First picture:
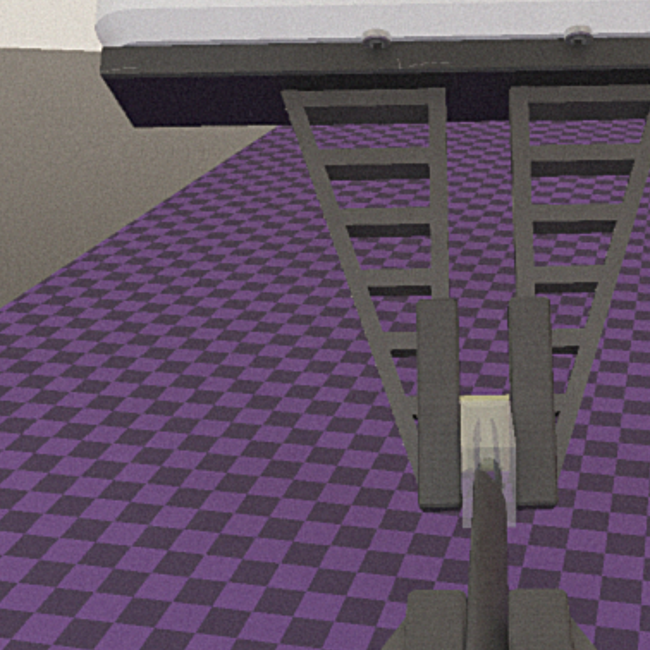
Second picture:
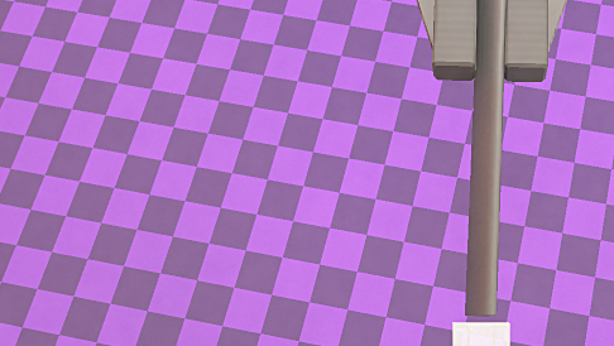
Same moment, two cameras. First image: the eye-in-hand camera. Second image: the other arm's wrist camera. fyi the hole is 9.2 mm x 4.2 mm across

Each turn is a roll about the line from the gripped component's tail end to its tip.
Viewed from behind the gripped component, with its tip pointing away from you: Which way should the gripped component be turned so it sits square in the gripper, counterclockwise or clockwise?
Clockwise
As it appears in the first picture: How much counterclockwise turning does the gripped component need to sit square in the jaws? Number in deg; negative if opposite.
-31
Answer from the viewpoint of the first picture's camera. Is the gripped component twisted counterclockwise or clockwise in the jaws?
Counterclockwise
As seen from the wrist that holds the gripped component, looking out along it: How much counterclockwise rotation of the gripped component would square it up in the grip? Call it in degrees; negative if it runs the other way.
-31
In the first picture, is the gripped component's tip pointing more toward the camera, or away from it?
Away
